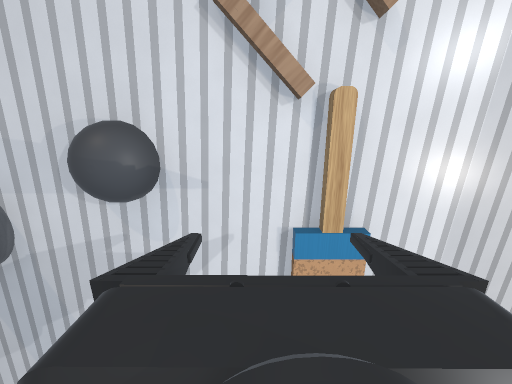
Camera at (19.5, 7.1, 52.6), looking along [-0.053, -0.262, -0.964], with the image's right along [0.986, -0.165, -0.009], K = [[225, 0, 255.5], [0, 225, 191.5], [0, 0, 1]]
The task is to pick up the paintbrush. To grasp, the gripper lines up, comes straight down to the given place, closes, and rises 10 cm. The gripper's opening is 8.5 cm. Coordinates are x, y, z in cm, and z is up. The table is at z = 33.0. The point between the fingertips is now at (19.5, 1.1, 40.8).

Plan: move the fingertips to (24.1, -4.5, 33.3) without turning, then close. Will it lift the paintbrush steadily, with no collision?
Yes

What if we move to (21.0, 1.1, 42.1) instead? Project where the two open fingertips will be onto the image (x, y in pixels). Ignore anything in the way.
(224, 244) and (389, 244)

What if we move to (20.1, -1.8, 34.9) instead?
(232, 234) and (331, 234)
